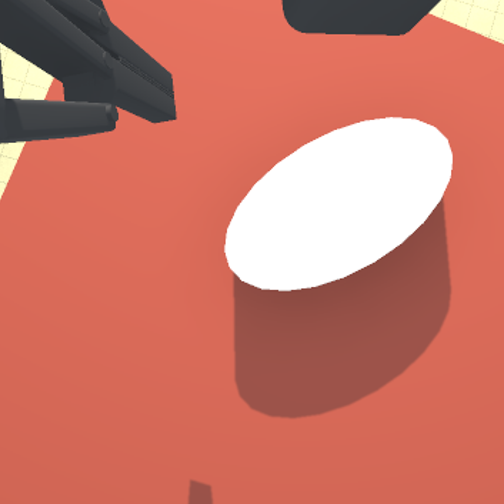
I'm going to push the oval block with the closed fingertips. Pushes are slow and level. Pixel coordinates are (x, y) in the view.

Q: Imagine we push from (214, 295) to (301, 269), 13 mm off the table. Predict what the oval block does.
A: It slides, and turns counterclockwise by about 10° (seen from above).
